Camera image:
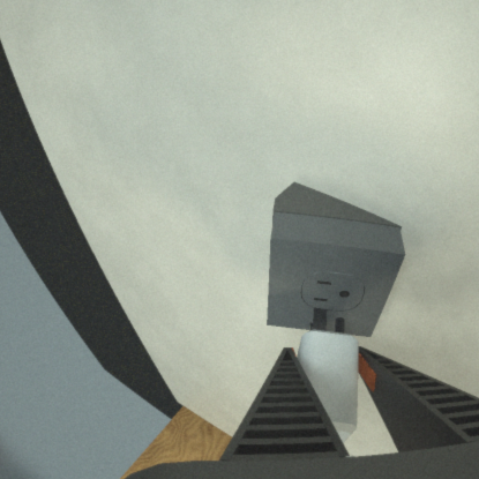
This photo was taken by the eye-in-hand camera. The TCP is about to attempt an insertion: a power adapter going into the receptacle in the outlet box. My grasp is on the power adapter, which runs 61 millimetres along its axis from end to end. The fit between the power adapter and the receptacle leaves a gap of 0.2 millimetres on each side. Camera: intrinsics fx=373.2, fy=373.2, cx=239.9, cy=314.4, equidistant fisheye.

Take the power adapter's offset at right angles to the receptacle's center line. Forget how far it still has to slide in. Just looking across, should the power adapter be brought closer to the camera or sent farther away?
closer
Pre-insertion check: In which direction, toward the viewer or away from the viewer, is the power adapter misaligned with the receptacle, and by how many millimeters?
Away from the viewer, 9 mm
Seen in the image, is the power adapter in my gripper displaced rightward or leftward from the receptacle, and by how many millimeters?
Leftward, 2 mm
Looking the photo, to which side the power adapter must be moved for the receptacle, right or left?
Right
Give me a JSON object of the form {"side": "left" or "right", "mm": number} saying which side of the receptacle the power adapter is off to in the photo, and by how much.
{"side": "left", "mm": 2}
